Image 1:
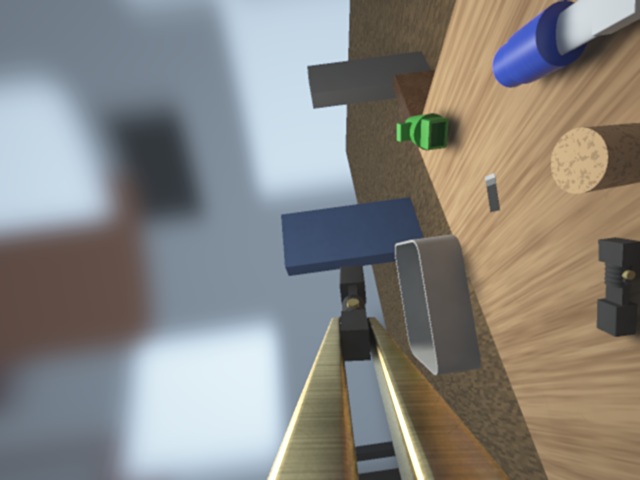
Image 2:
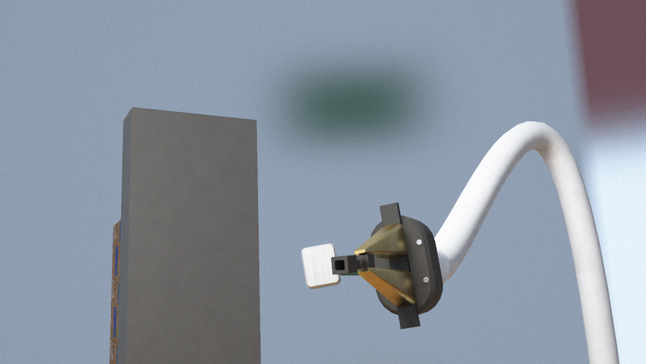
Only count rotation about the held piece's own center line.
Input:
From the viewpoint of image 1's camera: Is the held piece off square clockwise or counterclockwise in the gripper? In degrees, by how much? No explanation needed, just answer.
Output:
6 deg counterclockwise
